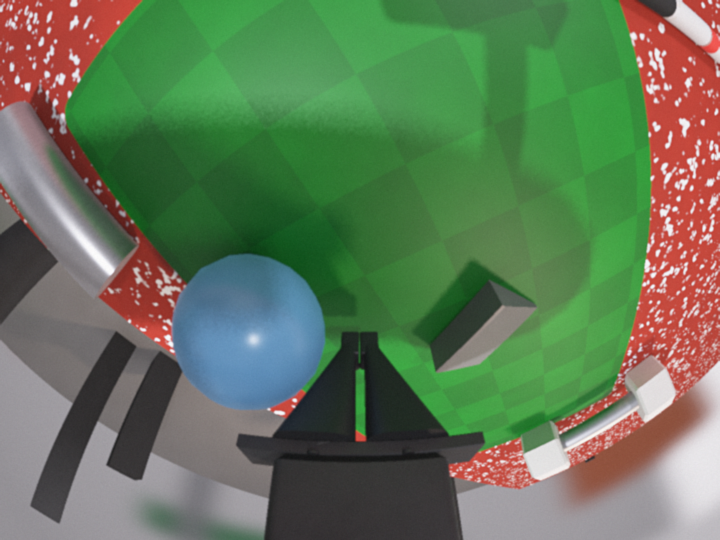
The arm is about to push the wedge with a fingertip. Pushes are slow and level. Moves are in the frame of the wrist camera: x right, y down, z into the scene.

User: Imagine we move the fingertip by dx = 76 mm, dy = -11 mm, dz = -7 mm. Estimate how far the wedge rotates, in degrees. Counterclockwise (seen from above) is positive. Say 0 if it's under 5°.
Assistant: -35

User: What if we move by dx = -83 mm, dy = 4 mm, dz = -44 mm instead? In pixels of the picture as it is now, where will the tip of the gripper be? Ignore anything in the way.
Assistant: [167, 363]
